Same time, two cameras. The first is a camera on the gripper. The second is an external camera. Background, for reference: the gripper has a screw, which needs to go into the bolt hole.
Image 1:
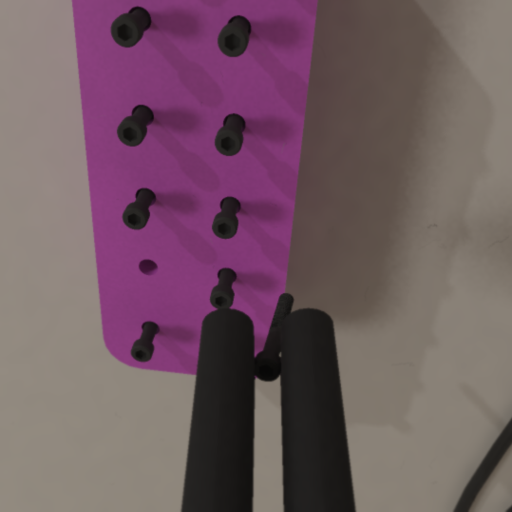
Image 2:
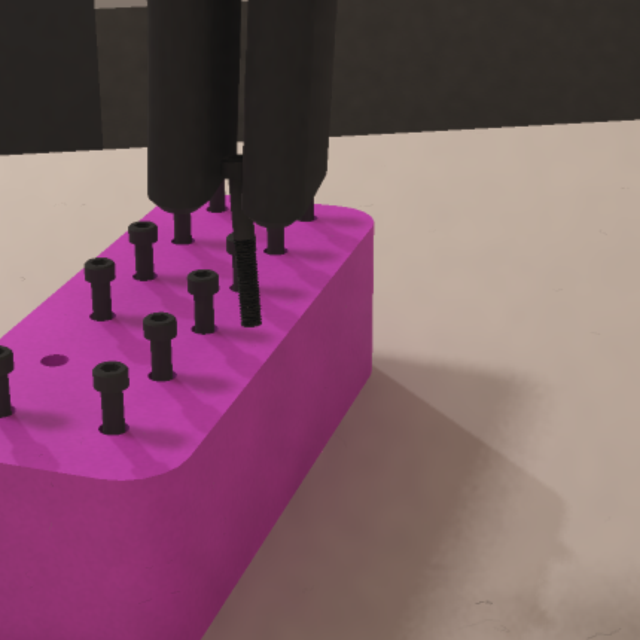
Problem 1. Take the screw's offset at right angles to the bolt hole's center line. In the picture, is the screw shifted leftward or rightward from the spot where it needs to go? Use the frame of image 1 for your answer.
It's shifted rightward.
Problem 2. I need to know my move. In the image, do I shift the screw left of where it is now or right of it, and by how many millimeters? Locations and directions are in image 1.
Left of it, 28 mm
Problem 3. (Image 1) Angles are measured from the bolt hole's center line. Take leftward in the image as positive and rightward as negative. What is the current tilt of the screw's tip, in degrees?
-7°
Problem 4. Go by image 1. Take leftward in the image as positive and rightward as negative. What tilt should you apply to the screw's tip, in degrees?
7°
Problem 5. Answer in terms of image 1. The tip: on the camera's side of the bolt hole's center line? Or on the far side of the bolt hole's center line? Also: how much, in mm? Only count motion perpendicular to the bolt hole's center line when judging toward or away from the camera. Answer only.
7 mm to the camera's side
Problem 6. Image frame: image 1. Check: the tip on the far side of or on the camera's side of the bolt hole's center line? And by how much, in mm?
7 mm to the camera's side
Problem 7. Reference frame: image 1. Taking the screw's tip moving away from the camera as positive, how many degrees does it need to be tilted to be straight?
-5°
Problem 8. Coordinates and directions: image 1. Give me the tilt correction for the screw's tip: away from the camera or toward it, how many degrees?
Toward the camera, 5°
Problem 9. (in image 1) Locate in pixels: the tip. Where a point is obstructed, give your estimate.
(286, 299)
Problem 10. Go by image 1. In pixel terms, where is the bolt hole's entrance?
(148, 267)
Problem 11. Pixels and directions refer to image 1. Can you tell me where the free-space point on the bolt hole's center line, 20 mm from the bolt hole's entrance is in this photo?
(122, 329)
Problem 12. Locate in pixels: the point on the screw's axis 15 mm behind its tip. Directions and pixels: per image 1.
(274, 343)
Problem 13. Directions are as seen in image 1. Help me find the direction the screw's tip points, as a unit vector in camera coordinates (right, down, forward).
[0.19, -0.44, 0.88]
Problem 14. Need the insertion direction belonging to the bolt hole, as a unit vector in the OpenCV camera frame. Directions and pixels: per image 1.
[0.09, -0.54, 0.83]
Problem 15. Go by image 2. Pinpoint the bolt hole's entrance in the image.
(54, 360)
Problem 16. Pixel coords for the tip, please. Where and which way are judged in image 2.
(251, 324)
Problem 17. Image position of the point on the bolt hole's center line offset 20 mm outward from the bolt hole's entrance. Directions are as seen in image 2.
(44, 228)
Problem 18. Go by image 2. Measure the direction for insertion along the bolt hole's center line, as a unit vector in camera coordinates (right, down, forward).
[0.02, 0.91, 0.41]
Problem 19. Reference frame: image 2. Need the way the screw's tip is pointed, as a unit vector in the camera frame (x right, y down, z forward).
[0.08, 0.96, 0.28]
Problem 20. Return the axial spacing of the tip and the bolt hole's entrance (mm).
8
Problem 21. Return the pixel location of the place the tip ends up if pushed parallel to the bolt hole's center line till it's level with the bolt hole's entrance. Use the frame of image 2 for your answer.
(252, 380)
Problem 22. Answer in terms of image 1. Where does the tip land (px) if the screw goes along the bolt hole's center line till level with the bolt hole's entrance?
(288, 274)
